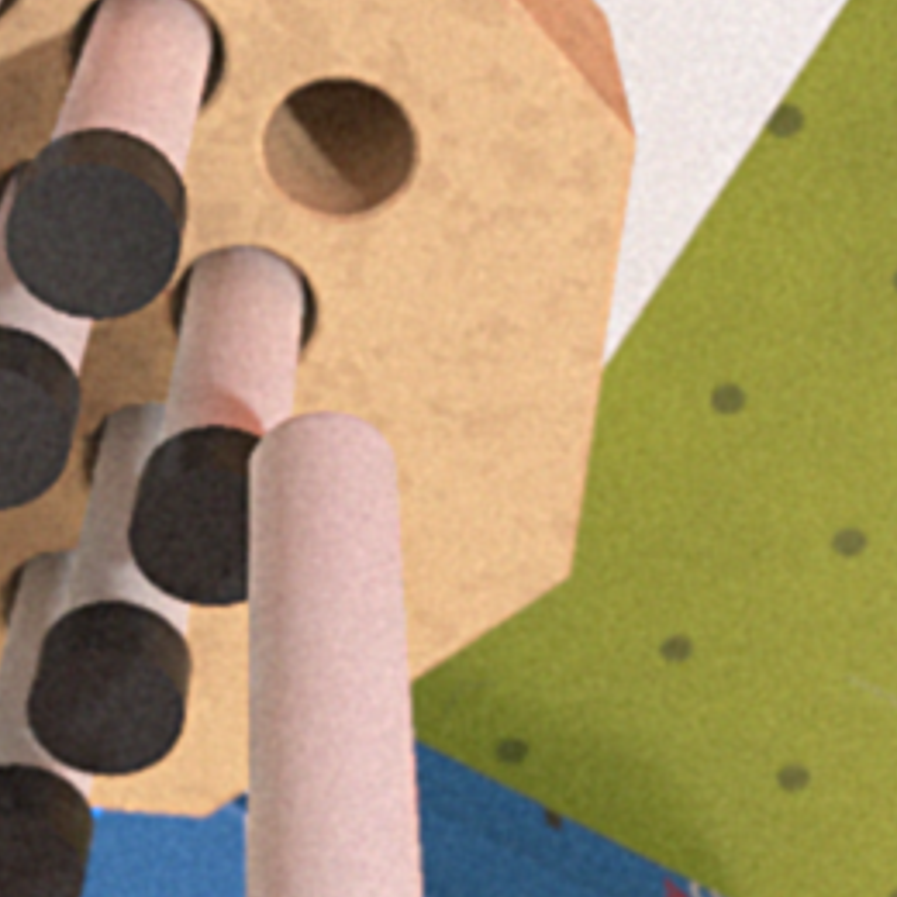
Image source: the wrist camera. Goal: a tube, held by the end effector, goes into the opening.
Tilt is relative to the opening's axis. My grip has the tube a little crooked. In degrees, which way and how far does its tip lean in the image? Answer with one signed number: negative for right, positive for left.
4°
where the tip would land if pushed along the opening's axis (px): (338, 210)
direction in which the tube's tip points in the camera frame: [-0.05, -0.65, 0.76]
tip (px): (322, 453)
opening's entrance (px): (338, 150)
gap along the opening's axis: 32 mm
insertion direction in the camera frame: [0.00, -0.38, 0.93]

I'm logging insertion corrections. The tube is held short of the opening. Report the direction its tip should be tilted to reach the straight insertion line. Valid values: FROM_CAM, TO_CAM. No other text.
FROM_CAM

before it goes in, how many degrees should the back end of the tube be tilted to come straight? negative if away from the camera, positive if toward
+18°
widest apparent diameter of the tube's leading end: 130 px
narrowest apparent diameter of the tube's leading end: 82 px
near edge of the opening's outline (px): (343, 79)
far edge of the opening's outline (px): (333, 218)

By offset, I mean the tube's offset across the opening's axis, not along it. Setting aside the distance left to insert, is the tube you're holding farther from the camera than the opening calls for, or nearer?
Farther

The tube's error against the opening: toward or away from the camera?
Away
